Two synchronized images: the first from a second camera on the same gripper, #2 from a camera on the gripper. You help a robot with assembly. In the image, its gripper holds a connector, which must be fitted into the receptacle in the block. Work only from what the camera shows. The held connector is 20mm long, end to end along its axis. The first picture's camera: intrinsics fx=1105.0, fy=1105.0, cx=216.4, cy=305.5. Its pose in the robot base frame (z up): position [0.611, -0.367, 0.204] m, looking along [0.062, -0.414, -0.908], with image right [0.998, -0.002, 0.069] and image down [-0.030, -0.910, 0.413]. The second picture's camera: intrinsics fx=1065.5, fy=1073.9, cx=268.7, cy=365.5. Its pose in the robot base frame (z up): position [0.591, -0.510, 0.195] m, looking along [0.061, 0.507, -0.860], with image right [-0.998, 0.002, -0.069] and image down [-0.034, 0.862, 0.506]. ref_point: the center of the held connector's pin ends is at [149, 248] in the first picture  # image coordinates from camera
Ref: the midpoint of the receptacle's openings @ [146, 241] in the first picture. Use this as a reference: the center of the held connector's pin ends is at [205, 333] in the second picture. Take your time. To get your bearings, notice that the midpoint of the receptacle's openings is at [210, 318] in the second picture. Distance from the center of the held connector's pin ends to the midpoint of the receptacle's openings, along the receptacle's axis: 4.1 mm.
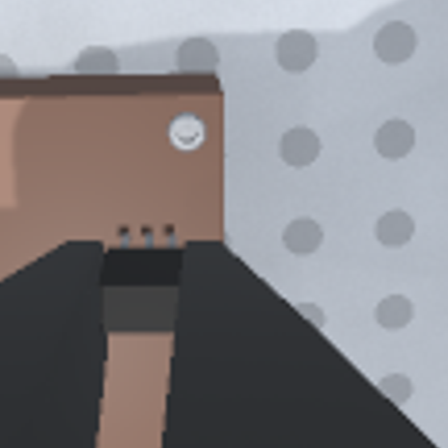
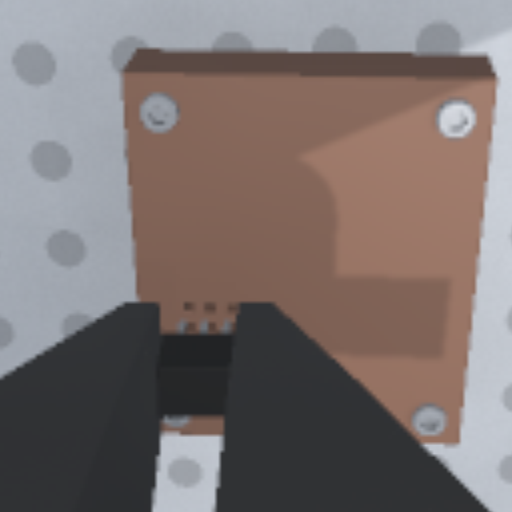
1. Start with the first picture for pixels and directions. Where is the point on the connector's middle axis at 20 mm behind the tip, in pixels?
[141, 309]
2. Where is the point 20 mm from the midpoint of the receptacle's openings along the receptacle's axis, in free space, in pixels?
[148, 293]
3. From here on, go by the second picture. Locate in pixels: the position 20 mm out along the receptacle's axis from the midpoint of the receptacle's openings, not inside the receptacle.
[195, 382]
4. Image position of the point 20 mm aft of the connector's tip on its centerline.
[197, 394]
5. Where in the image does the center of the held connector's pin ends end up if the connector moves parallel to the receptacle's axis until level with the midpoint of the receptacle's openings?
[208, 320]
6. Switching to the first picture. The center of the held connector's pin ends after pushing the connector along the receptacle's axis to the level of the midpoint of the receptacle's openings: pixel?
[149, 238]
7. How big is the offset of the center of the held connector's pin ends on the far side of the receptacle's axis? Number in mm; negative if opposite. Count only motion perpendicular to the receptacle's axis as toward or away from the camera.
0
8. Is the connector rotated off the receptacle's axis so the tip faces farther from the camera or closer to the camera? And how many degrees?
closer, 3 degrees
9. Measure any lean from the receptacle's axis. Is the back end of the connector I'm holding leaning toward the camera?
No.
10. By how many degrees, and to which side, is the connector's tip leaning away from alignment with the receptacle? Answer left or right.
4 degrees, right
